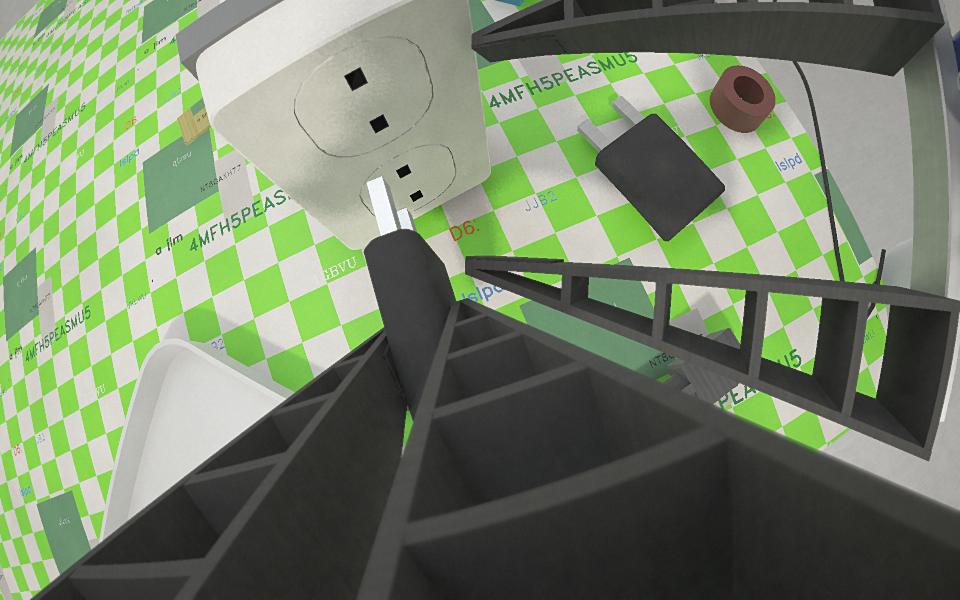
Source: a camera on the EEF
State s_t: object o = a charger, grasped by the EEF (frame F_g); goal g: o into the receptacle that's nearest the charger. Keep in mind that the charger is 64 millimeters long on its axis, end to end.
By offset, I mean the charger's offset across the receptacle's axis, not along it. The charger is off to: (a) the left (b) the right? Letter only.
a
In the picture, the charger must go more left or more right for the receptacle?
More right
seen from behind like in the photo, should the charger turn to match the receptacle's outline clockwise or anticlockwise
clockwise
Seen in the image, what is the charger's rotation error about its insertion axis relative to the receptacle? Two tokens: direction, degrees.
anticlockwise 3
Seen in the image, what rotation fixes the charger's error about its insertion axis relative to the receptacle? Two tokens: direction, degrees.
clockwise 3
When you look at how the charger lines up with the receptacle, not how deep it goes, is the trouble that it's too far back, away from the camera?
Yes
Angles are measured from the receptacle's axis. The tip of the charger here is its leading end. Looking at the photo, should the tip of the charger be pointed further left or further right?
It should be pointed further left.
